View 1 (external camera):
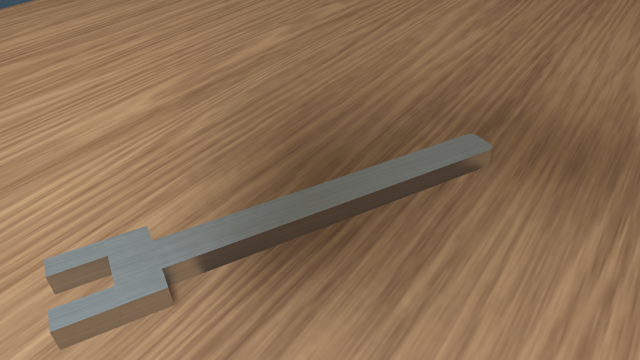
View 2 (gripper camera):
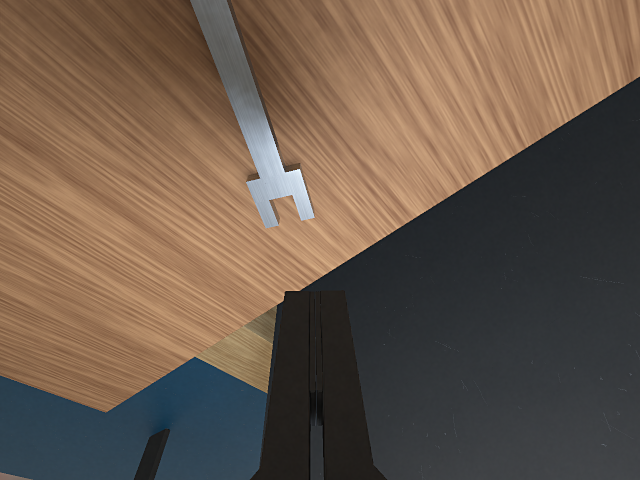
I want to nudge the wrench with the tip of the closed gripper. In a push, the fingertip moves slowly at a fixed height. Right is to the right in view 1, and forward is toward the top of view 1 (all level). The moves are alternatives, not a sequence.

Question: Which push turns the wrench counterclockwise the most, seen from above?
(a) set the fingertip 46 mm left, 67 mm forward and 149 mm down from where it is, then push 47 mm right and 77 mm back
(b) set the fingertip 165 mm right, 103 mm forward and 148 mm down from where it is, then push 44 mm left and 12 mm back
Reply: (a)

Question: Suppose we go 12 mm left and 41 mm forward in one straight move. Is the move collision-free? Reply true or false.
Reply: true

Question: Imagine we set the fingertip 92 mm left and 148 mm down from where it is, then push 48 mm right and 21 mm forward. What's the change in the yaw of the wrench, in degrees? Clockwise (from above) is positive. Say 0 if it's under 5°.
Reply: 0

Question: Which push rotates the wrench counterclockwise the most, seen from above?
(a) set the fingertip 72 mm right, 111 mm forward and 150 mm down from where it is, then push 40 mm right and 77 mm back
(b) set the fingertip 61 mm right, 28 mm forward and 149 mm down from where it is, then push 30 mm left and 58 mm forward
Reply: (b)
